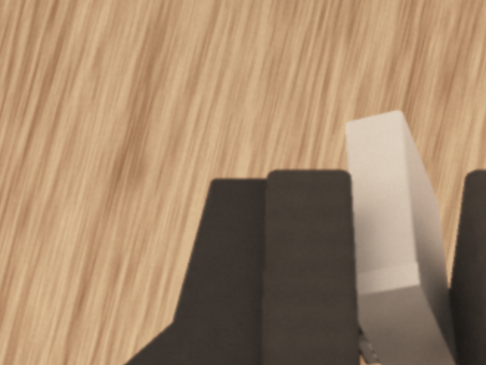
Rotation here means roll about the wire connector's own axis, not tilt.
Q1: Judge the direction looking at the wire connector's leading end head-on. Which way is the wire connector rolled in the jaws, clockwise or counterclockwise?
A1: Clockwise
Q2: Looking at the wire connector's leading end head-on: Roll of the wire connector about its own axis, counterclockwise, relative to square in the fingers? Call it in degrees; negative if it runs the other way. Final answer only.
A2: -19
